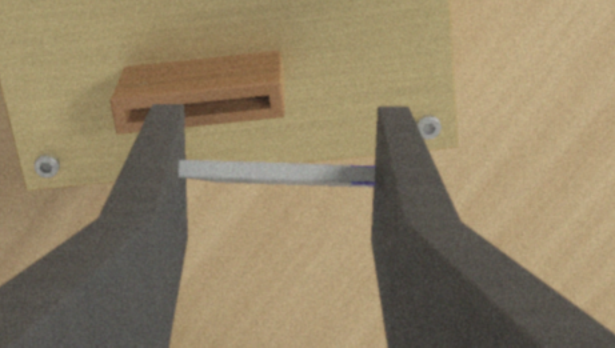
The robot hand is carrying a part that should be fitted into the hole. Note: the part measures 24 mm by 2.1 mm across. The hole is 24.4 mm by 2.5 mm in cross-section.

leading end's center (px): (294, 178)
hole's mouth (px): (197, 109)
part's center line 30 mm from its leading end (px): (277, 171)
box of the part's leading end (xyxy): [217, 169, 372, 187]
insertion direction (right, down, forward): [0.00, -0.35, 0.94]
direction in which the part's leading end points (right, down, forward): [0.08, 0.19, 0.98]
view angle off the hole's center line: 26°
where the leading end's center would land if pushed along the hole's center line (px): (293, 137)
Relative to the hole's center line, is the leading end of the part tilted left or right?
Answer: right
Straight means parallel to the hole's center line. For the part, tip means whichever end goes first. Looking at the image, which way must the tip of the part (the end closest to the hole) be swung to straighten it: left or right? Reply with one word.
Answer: left
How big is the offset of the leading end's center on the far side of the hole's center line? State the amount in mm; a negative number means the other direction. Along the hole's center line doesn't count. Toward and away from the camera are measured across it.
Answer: +3.8
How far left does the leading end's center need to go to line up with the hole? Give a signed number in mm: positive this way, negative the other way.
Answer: +16.4
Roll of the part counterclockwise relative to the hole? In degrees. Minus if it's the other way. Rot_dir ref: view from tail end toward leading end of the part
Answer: -7
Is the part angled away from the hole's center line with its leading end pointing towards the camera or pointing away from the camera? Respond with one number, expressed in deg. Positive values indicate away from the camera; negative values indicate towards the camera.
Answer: +31
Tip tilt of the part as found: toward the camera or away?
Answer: As found, the tip is tilted 31° away from the camera.
